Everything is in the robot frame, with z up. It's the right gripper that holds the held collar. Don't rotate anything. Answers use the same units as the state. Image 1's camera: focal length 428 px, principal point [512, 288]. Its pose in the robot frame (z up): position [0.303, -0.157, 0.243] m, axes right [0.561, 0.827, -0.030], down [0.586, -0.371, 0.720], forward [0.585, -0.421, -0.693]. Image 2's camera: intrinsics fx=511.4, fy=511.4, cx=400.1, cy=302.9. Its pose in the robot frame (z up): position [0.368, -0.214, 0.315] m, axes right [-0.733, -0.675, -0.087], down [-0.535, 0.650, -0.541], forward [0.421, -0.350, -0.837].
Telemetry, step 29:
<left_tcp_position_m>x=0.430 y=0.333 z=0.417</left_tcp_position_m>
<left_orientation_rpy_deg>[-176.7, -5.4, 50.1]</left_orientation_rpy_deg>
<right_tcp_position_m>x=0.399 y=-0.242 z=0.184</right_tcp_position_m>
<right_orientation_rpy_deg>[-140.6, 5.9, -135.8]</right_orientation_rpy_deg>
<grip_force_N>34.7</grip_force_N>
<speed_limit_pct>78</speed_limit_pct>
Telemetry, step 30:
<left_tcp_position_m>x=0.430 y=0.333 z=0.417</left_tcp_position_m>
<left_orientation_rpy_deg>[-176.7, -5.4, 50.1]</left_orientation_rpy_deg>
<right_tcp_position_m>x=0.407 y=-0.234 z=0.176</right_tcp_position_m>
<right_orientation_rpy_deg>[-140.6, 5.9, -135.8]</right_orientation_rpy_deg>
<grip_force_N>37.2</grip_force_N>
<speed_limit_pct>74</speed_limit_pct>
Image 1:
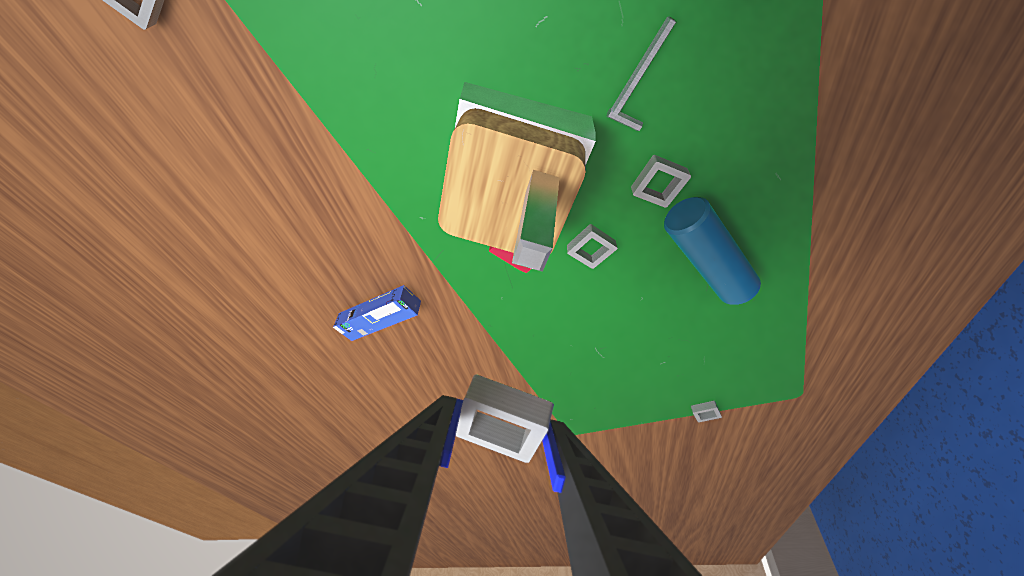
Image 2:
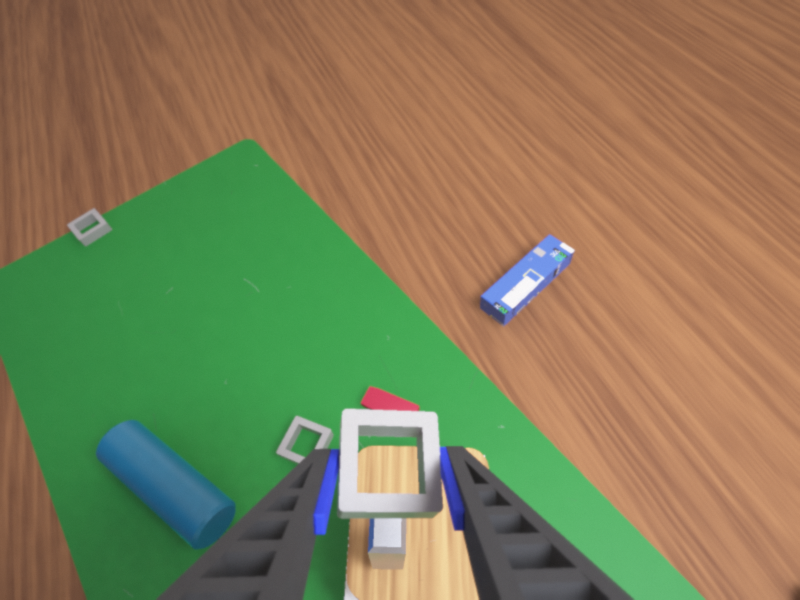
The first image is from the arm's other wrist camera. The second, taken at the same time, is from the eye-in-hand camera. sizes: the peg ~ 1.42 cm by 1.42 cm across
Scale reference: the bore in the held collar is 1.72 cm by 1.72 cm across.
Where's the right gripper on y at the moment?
-0.234 m
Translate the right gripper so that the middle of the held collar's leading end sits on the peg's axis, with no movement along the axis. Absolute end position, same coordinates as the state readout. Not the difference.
x=0.403 y=-0.230 z=0.176
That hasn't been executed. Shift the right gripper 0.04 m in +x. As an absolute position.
x=0.447 y=-0.234 z=0.176
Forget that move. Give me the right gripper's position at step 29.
x=0.399 y=-0.242 z=0.184
